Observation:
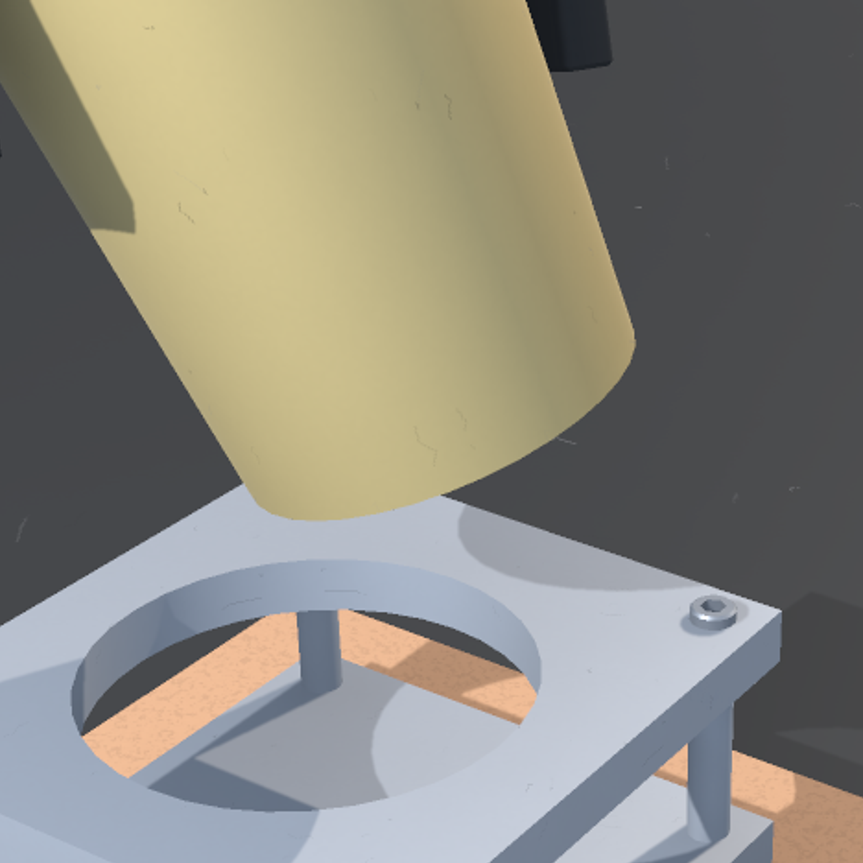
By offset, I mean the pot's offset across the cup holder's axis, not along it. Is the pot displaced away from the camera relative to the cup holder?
Yes
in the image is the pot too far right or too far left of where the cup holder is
too far right
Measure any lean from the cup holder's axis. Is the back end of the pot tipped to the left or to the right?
left
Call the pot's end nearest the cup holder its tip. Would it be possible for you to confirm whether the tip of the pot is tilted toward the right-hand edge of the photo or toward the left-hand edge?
It is tilted toward the right-hand edge.
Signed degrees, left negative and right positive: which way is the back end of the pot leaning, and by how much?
-20°
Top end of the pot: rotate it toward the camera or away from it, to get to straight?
Toward
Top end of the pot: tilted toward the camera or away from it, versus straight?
Away
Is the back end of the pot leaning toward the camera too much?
No
